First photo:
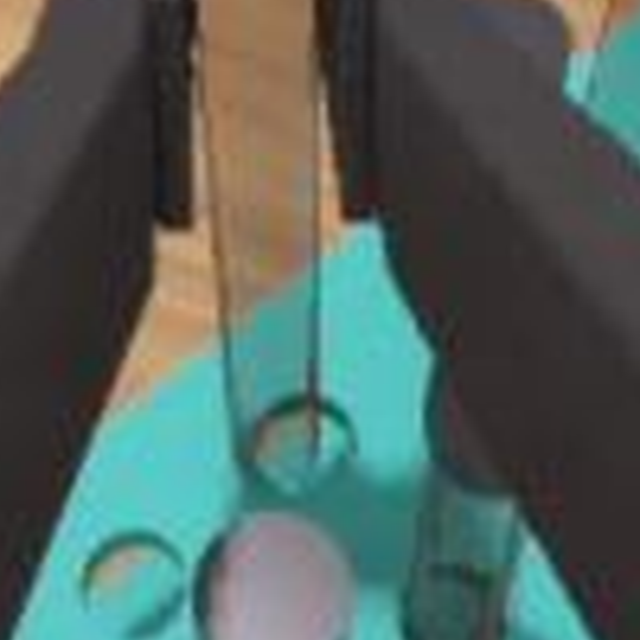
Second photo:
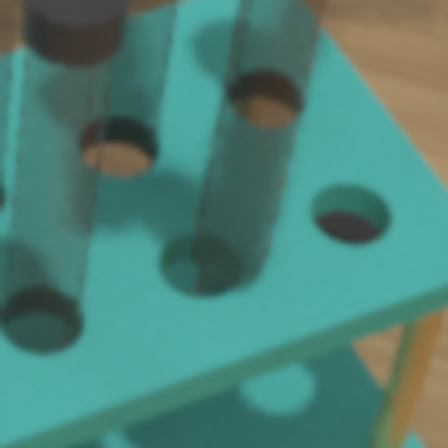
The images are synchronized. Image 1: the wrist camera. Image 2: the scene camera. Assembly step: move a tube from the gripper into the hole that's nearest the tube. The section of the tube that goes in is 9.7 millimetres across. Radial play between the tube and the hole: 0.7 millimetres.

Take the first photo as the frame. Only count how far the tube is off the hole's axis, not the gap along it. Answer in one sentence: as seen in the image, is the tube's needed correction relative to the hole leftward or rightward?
Its needed correction is rightward.

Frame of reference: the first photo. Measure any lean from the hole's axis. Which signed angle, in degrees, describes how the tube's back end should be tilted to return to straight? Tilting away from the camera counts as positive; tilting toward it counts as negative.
-2°
